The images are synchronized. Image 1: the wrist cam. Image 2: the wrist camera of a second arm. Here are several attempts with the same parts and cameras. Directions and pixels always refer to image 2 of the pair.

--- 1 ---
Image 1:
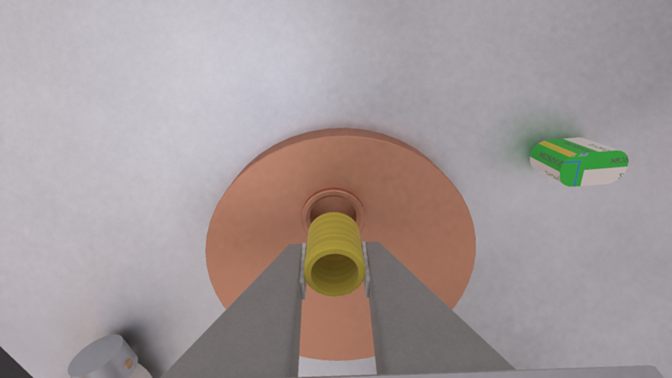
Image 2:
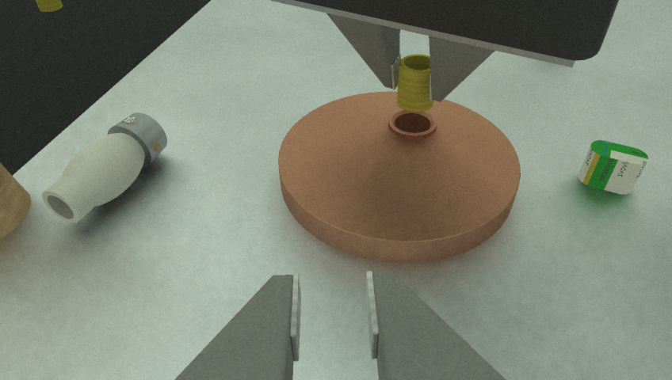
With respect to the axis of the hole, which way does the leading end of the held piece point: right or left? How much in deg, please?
0.0°

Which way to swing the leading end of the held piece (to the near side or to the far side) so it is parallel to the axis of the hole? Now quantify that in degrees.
0.0°

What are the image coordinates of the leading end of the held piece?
(414, 102)

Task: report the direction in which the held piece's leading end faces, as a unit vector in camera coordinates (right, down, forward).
[0.02, 0.74, 0.67]

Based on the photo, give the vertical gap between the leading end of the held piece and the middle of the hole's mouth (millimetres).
11.2 mm

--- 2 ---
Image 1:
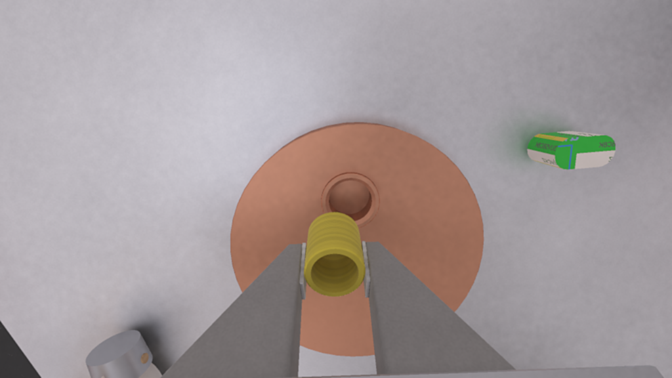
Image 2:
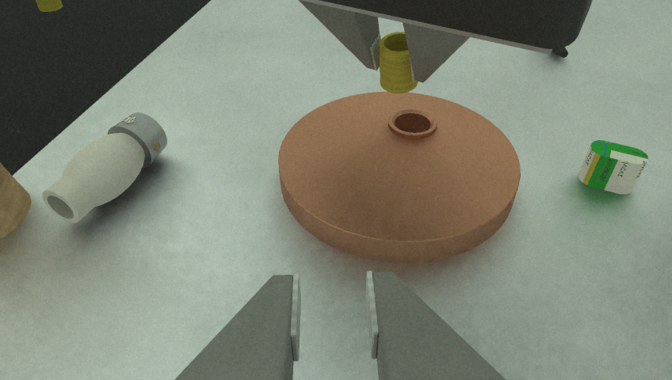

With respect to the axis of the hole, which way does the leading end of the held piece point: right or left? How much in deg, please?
Right, 2.8°

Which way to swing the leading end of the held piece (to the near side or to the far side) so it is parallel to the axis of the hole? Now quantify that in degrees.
Near side, 7.5°

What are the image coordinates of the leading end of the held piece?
(398, 81)

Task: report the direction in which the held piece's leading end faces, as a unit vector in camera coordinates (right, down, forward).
[0.08, 0.65, 0.75]

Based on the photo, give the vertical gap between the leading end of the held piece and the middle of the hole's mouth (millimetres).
23.1 mm

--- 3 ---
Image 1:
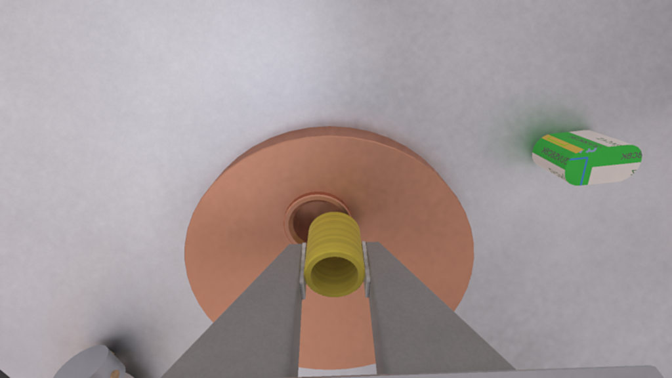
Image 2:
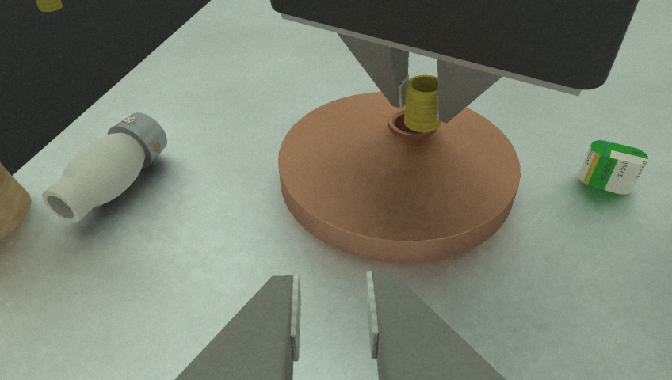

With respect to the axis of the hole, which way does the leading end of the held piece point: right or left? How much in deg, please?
Right, 1.0°

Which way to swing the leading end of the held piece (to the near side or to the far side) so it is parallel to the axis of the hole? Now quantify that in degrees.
Near side, 1.3°

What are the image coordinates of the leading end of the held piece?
(422, 121)

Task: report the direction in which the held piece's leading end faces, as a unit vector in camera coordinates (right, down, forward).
[0.04, 0.73, 0.68]

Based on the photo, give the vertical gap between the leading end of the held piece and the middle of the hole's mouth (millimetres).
2.6 mm

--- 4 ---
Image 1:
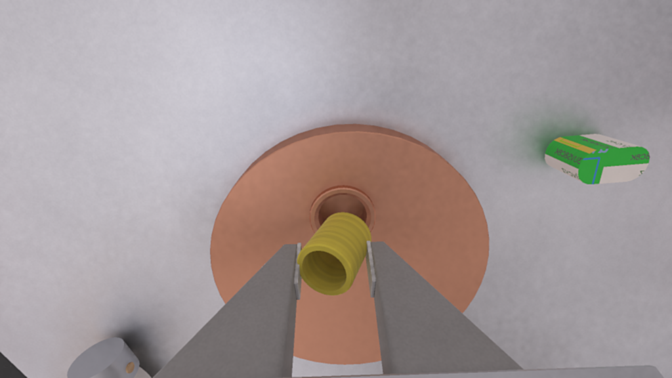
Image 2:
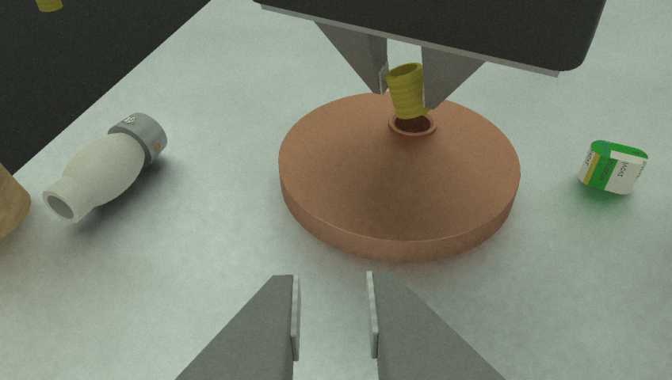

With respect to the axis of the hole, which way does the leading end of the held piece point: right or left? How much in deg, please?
Right, 19.4°

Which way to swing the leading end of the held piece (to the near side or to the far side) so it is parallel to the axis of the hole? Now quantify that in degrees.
Far side, 8.5°

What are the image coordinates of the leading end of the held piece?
(414, 110)

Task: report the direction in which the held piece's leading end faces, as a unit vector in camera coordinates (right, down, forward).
[0.32, 0.82, 0.48]

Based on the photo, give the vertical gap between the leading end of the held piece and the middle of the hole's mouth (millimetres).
8.1 mm

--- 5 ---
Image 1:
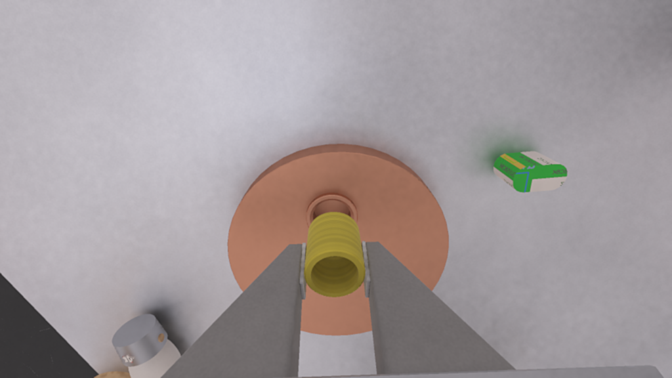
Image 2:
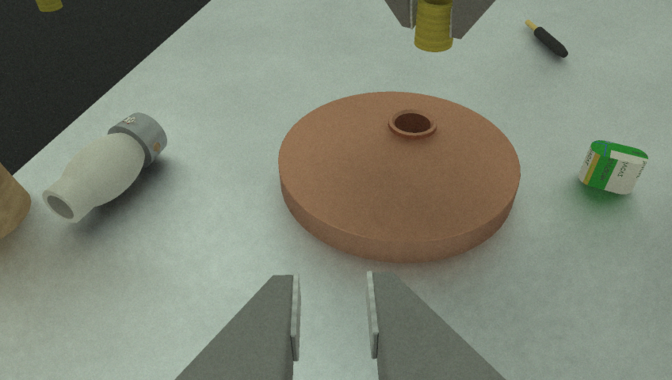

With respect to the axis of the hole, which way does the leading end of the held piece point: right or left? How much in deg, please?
Right, 0.4°

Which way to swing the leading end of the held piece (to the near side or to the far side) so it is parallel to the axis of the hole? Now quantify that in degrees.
Near side, 1.1°

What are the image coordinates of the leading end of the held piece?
(433, 43)

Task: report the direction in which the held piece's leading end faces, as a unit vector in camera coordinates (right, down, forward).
[0.03, 0.73, 0.68]

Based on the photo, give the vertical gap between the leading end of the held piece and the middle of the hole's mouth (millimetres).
36.8 mm
